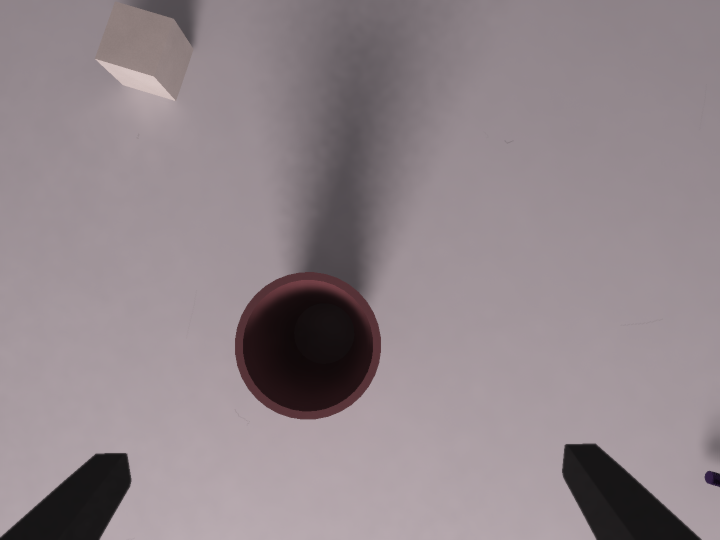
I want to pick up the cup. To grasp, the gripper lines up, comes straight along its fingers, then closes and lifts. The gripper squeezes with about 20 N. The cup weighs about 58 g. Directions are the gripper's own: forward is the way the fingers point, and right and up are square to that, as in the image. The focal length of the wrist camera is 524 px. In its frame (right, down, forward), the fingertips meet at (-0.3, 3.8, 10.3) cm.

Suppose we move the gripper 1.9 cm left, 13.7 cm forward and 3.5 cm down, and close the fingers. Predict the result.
It's held firmly, and lifts cleanly.
